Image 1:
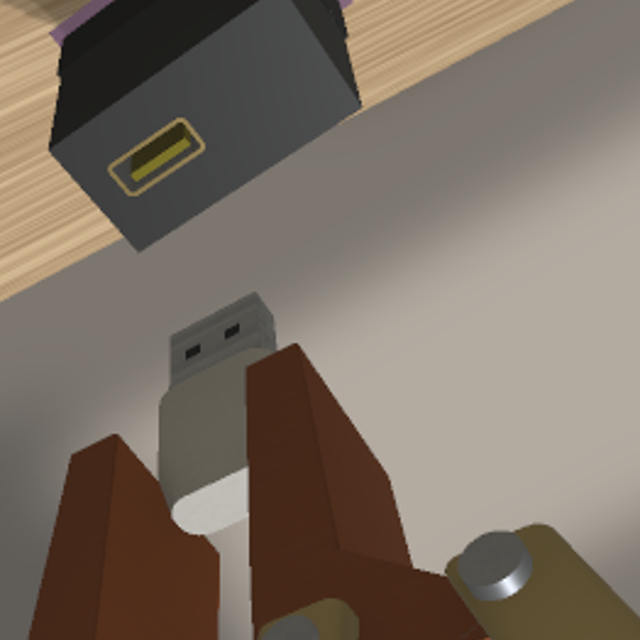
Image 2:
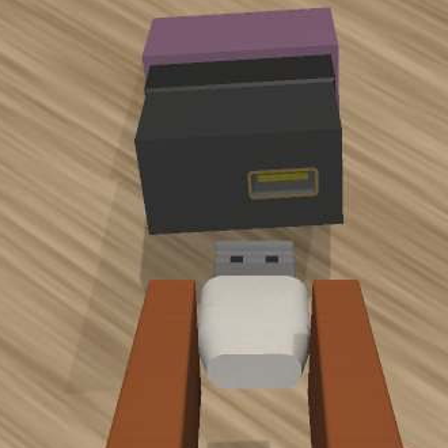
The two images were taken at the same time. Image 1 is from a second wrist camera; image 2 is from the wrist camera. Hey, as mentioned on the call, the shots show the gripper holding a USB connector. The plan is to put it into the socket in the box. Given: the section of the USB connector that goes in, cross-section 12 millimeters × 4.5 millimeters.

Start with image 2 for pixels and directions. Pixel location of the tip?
(254, 252)
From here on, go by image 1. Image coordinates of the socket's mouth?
(156, 157)
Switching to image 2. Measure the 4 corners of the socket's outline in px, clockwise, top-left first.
(250, 174), (314, 170), (315, 192), (252, 196)
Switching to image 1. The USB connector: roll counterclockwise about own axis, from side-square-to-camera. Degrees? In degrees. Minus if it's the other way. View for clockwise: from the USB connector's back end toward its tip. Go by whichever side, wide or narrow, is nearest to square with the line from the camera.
30
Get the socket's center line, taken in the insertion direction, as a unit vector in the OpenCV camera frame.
[-0.05, -0.67, 0.74]
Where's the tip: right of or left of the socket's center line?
right
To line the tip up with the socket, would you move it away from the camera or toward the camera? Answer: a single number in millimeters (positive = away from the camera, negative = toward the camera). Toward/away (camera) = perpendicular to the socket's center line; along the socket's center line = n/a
-3
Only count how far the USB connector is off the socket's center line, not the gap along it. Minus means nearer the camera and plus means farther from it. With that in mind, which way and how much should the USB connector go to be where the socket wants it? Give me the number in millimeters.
-3 mm
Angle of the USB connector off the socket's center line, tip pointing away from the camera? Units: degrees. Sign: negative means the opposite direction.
0
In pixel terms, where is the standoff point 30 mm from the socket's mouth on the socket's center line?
(152, 276)
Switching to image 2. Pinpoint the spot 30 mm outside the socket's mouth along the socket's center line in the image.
(287, 266)
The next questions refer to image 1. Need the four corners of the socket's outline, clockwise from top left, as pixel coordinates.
(110, 168), (181, 120), (202, 146), (132, 193)
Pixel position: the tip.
(221, 326)
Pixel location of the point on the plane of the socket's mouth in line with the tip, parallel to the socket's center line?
(214, 175)
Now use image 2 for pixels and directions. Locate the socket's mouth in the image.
(283, 183)
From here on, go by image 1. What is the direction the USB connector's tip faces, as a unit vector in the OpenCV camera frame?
[-0.05, -0.67, 0.74]
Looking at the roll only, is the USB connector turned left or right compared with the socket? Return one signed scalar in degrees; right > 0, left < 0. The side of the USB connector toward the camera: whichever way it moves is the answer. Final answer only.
4
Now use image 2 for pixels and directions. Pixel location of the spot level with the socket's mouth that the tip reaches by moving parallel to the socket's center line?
(254, 151)
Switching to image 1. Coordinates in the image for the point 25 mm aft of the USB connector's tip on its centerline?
(227, 467)
